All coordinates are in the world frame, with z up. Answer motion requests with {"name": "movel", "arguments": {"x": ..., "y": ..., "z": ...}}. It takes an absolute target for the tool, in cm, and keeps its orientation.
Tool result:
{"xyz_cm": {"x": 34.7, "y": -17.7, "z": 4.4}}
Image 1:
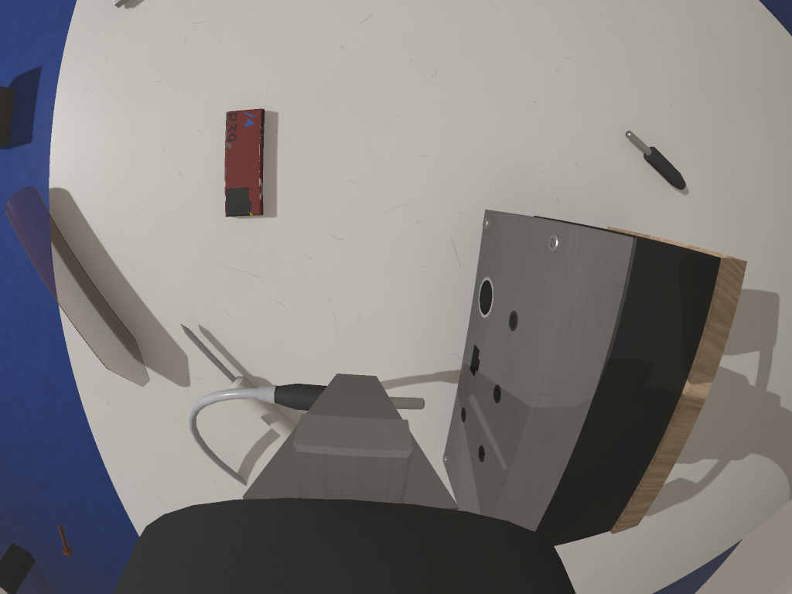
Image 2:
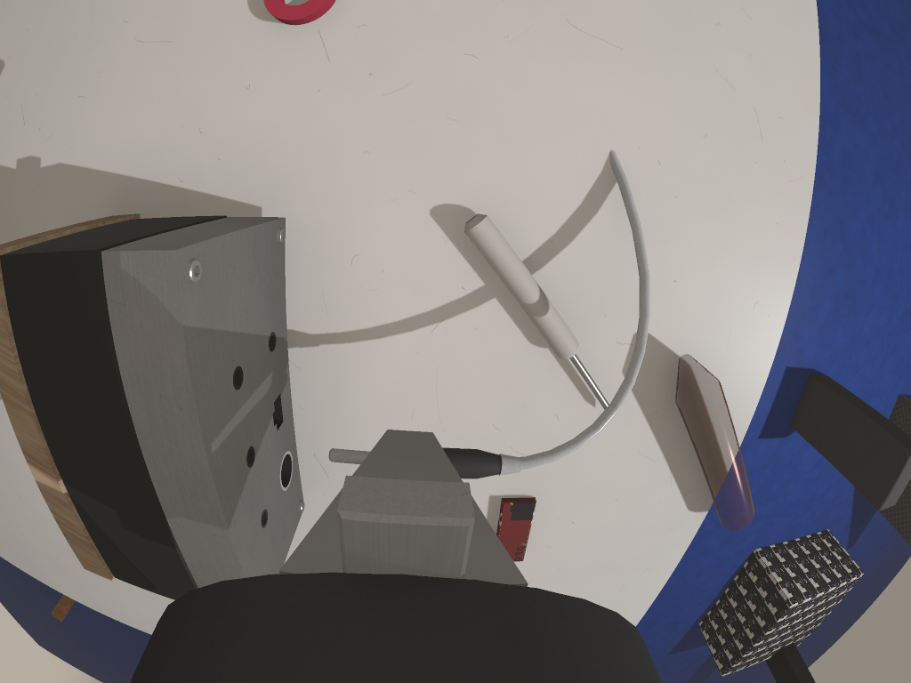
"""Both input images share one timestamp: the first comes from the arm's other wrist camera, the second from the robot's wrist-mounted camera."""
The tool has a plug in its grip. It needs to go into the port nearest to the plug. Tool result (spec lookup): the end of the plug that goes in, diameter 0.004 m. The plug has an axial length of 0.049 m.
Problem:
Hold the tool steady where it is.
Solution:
{"name": "movel", "arguments": {"x": 34.7, "y": -17.7, "z": 4.4}}
